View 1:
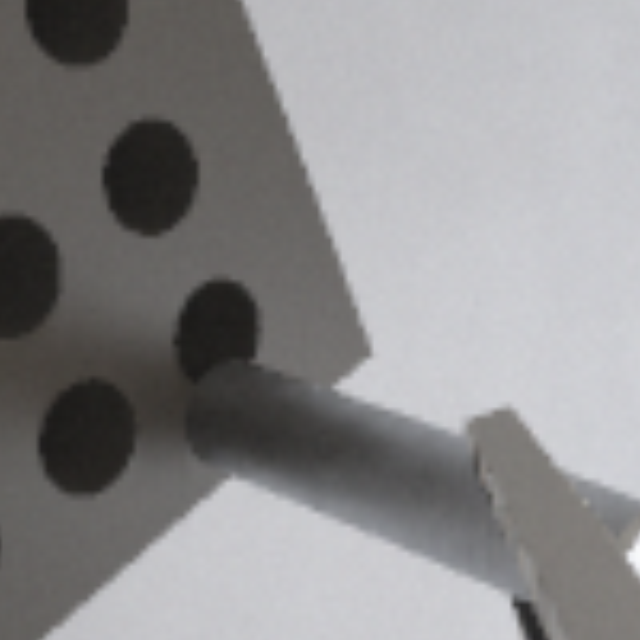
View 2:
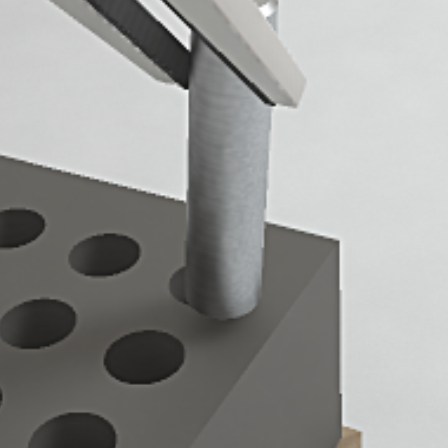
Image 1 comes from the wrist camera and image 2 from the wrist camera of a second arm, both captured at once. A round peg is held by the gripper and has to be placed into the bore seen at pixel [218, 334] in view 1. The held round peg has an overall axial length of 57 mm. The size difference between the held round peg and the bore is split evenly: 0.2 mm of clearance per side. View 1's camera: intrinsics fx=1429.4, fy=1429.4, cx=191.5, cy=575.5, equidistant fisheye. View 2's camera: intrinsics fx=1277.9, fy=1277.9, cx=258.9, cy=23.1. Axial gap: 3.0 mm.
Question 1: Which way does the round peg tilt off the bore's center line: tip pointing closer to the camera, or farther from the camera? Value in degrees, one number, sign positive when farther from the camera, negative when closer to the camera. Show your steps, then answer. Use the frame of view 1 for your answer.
If it were straight, the round peg would be seen about 42° from end-on
It's seen about 45° from end-on
Its back end leans 45 - 42 = 3° farther from the camera, so its tip points closer to the camera
So: -3
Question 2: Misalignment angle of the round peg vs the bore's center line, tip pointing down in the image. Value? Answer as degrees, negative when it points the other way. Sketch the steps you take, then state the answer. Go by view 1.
Tip at [220, 411]
30 mm back along its center line: [421, 487]
If it were straight, that would be at [417, 461]
The difference has a component of 25.3 px down in the image
At about 10.08 px/mm, that's 25.3 / 10.08 = 2.5 mm
Its back end leans asin(2.5 / 30) = 5° that way, so its tip points up in the image
So: -5
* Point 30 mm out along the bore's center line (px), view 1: [413, 372]
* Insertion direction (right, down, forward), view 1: [-0.63, -0.25, 0.73]
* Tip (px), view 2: [222, 297]
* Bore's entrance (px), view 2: [206, 283]
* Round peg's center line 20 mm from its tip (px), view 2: [226, 200]
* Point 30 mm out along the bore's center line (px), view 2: [196, 133]
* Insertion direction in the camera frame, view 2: [0.04, 0.90, 0.43]
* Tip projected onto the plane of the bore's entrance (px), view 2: [223, 311]
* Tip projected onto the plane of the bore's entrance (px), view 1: [204, 406]
